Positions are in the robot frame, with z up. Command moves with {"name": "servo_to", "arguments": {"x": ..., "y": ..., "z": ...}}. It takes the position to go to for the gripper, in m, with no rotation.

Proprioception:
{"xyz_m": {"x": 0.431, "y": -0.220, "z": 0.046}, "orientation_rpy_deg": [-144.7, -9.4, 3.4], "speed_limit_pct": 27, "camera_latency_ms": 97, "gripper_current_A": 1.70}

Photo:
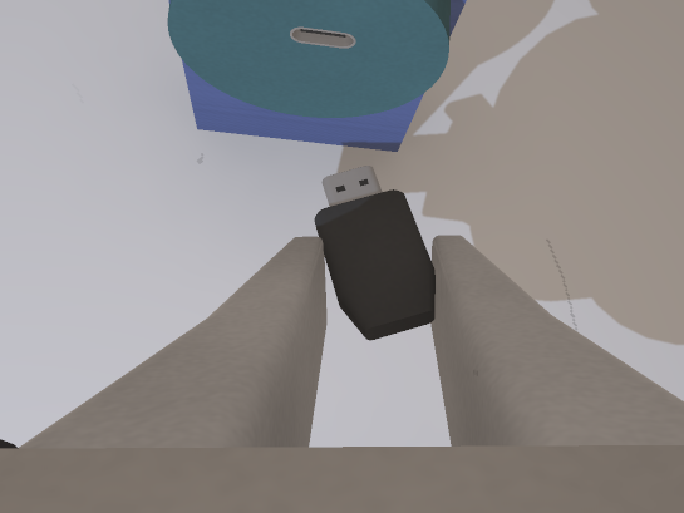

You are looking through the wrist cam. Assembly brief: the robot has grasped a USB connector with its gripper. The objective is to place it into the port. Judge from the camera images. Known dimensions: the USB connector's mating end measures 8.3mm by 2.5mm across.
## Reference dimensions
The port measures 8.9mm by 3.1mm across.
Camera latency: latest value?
97 ms

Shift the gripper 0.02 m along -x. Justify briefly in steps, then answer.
Now at {"x": 0.431, "y": -0.220, "z": 0.046}
Move by {"x": -0.020, "y": 0.000, "z": 0.000}
x: 0.431 - 0.020 = 0.411
y: -0.220 + 0.000 = -0.220
z: 0.046 + 0.000 = 0.046
Final answer: {"name": "servo_to", "arguments": {"x": 0.411, "y": -0.220, "z": 0.046}}
